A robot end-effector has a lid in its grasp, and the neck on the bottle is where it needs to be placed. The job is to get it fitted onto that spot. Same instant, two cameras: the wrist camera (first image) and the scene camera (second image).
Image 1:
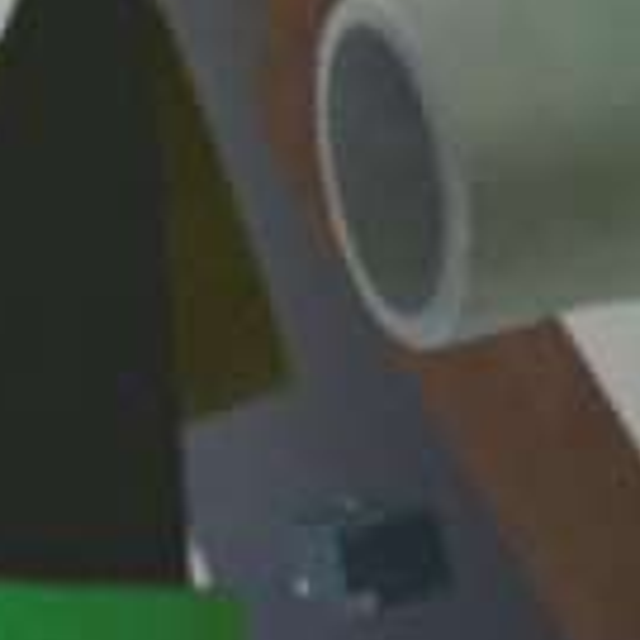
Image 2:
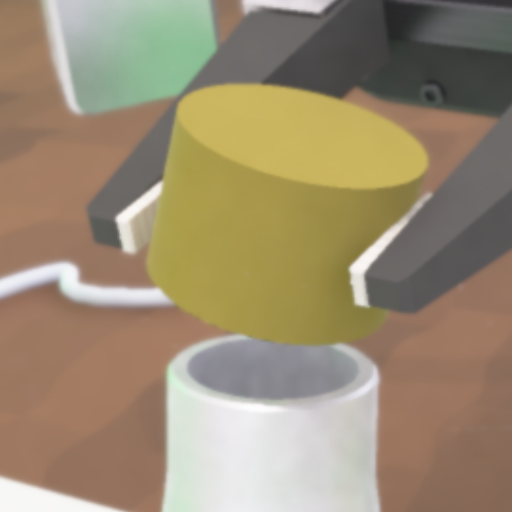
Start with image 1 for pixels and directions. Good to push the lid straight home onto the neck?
No. Swing the lid's rear end 9° up in the image and 10° towards the camera, pivoting on its leading end. Shift the lid 1 mm down in the image and 2 mm towards the camera. Then guide it straight on.
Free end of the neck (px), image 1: [379, 171]
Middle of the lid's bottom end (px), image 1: [218, 185]
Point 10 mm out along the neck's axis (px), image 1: [272, 192]
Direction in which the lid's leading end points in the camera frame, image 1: [0.94, -0.34, 0.06]
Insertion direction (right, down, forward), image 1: [0.95, -0.18, 0.24]
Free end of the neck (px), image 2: [272, 367]
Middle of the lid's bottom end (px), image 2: [267, 284]
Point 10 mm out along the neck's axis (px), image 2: [273, 305]
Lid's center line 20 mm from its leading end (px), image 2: [295, 163]
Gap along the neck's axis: 14 mm
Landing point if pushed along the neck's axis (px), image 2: [266, 372]
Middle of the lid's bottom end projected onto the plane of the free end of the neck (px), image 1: [368, 156]

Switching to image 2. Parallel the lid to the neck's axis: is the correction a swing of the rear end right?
No

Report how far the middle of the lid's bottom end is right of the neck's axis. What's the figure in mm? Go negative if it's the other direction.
-1

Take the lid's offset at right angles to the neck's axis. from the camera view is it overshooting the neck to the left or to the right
to the left
